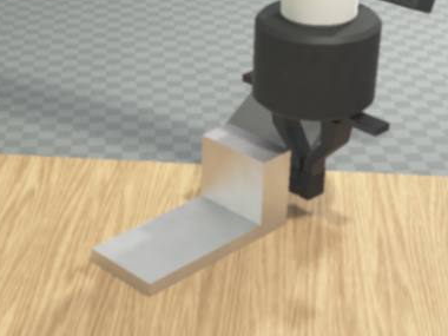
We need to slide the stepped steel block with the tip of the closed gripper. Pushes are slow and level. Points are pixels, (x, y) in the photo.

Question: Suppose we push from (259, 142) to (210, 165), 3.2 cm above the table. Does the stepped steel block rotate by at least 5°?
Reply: Yes
